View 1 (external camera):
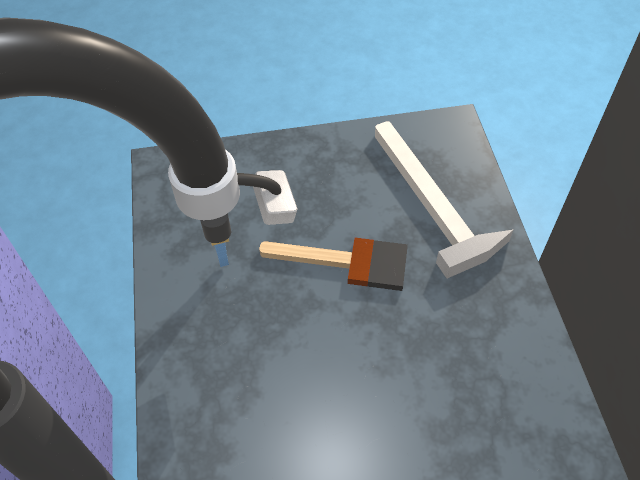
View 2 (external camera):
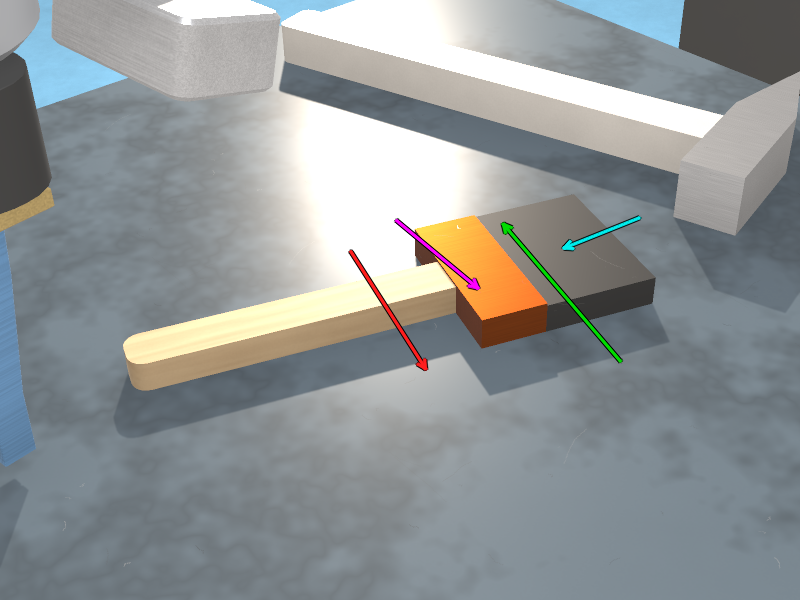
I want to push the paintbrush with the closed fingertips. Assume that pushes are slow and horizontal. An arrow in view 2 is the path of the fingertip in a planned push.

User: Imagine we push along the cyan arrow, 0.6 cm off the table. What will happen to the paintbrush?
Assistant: It slides along with almost no turn.
